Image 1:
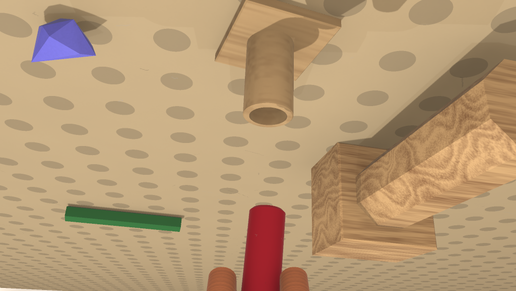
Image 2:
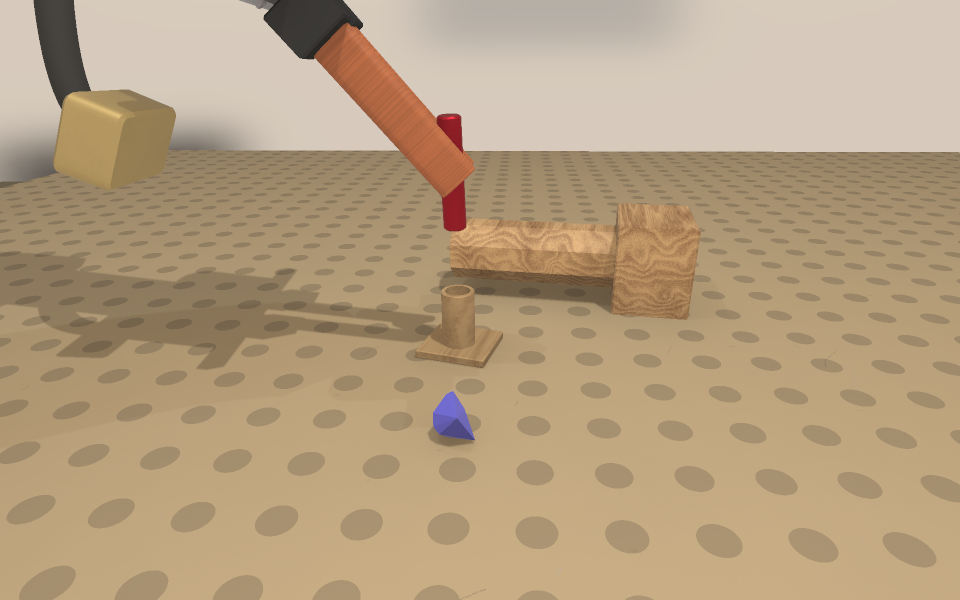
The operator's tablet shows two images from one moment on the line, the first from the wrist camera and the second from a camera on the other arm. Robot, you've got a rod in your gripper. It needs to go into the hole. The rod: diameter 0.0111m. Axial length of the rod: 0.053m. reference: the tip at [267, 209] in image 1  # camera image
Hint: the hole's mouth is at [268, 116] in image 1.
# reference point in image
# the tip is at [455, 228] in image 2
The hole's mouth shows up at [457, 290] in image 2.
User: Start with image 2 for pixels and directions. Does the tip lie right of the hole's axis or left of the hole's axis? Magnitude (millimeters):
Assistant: 0 mm
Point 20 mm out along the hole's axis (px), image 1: [266, 172]
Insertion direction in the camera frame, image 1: [0.04, -0.91, 0.41]
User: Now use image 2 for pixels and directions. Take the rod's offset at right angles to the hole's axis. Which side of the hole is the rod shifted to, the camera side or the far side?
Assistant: The far side, 1 mm.
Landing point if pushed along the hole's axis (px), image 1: [270, 115]
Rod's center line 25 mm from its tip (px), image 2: [452, 177]
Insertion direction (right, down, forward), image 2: [0.01, 0.92, 0.40]
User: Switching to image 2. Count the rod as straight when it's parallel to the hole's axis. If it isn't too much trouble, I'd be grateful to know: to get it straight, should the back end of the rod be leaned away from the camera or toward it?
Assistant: Away
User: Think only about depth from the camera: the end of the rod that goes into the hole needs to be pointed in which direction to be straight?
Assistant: Toward the camera
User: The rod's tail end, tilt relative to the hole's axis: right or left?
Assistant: Left
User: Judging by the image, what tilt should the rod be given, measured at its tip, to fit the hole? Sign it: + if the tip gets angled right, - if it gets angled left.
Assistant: -2°
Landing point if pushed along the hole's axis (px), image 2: [456, 289]
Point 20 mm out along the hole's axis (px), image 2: [456, 252]
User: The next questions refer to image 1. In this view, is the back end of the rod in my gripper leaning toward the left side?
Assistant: Yes
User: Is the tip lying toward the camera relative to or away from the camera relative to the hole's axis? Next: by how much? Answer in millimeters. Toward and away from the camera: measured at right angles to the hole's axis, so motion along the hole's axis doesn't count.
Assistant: 0 mm
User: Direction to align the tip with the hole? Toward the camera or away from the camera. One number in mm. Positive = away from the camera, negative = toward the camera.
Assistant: 0
